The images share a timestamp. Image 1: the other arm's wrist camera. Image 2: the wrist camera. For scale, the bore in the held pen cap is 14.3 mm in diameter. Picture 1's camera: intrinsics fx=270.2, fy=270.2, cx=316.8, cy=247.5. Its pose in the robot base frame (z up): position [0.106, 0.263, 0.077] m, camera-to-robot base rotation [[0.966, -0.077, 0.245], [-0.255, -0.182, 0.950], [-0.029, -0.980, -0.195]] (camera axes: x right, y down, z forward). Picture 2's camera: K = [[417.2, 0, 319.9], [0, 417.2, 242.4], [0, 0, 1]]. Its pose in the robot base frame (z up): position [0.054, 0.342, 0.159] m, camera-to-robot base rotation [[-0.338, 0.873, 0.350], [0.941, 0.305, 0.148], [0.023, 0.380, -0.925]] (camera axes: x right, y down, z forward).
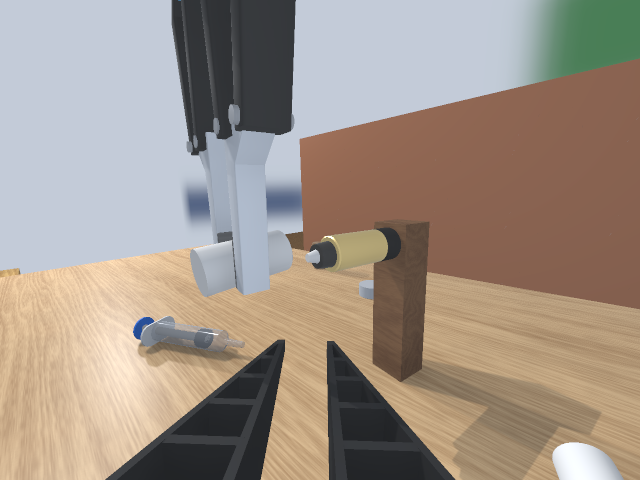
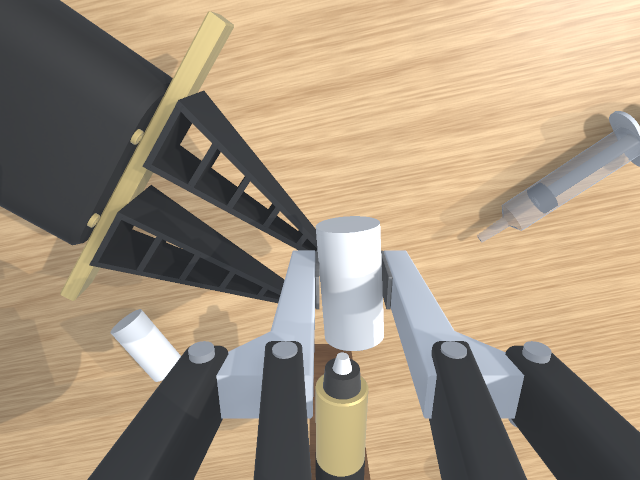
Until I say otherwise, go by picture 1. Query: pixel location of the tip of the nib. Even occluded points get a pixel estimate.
(307, 258)
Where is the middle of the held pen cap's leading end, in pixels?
(281, 250)
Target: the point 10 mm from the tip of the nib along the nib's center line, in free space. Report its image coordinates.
(288, 261)
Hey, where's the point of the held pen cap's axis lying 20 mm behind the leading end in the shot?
(238, 262)
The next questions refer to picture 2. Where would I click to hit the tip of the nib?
(342, 356)
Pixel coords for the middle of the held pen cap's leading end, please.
(354, 335)
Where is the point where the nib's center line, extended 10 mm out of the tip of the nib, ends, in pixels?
(343, 330)
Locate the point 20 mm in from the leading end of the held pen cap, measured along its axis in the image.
(350, 274)
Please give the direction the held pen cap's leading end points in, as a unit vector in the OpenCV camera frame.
[0.08, 0.95, 0.29]
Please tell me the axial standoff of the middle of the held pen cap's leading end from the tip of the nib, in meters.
0.0113
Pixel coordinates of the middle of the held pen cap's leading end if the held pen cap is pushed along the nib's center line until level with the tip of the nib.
(353, 365)
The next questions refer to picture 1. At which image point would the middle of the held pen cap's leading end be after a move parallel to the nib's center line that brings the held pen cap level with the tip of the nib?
(303, 246)
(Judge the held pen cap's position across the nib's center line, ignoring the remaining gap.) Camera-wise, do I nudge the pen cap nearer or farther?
nearer
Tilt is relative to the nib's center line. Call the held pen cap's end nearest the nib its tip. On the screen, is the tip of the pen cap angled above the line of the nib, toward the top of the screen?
Yes
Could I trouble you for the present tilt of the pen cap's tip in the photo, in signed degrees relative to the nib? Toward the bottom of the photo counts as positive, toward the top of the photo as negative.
-6°
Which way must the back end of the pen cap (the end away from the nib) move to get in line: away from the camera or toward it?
Away from the camera
